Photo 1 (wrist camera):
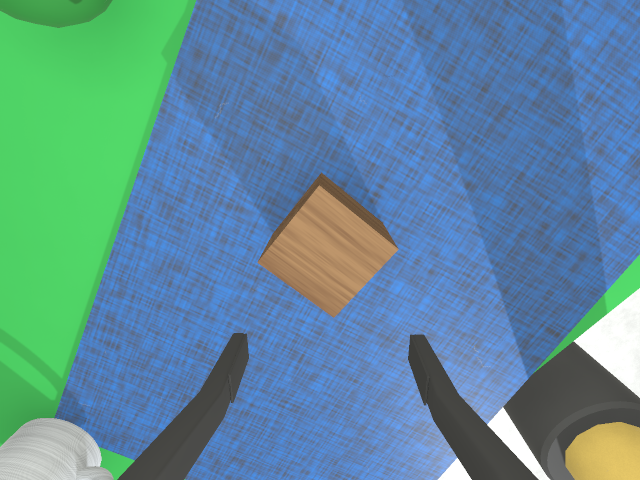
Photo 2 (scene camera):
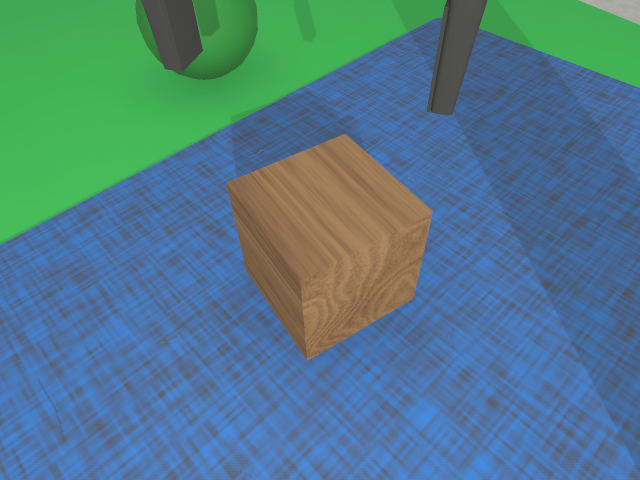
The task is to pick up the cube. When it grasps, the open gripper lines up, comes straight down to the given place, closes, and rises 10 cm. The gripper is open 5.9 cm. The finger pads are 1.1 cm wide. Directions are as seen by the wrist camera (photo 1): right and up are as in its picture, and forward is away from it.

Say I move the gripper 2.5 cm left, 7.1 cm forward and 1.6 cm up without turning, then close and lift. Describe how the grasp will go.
A finger hits the cube on the way in.
